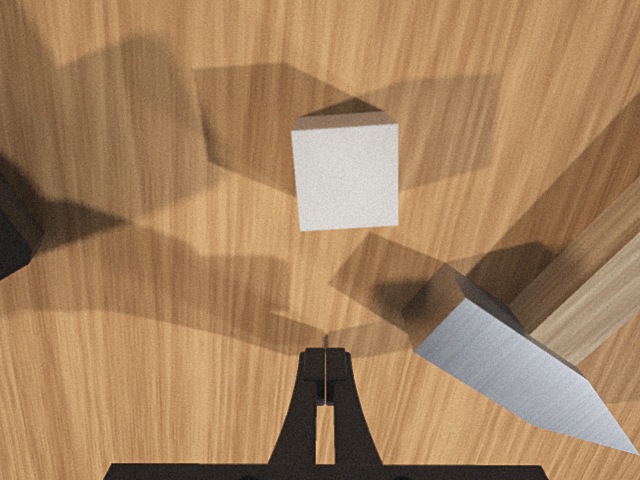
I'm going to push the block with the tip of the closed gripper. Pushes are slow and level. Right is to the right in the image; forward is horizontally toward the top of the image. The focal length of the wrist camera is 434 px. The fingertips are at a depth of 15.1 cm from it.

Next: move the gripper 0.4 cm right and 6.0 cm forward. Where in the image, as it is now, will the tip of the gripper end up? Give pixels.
[341, 193]

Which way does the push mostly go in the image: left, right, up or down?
up

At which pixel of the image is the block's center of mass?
[344, 168]

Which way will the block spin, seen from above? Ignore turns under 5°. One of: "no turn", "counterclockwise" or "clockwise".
no turn

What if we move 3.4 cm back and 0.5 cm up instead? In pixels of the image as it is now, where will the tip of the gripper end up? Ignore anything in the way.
[324, 444]

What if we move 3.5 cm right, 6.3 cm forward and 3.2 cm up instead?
[484, 225]

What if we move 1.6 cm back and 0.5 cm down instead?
[324, 387]

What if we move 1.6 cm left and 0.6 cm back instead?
[278, 374]
